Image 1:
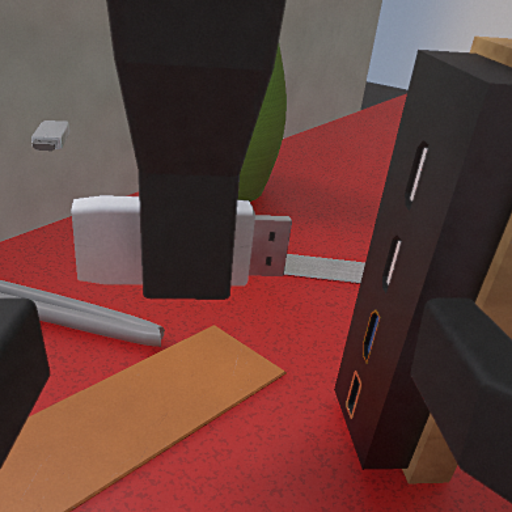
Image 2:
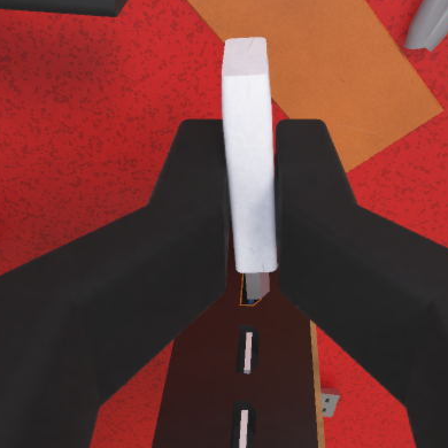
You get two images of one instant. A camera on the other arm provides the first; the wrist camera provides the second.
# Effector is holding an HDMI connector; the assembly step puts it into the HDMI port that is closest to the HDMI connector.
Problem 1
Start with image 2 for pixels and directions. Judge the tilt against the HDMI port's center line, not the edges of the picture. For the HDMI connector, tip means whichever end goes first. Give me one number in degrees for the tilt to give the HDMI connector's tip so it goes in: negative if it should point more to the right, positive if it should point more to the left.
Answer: +3°
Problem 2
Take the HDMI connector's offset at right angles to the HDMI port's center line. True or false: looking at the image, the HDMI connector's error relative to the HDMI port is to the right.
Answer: True
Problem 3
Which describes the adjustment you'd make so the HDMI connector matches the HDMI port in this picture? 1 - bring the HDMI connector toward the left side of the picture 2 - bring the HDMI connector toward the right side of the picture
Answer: 1
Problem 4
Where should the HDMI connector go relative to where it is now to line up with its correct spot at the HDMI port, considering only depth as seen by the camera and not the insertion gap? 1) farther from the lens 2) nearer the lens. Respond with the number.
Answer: 1
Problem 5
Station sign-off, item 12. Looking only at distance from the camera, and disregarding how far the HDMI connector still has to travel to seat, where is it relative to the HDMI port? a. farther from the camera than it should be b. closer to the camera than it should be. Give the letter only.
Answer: b
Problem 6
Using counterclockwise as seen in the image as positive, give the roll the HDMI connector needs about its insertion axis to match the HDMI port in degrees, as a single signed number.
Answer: -2
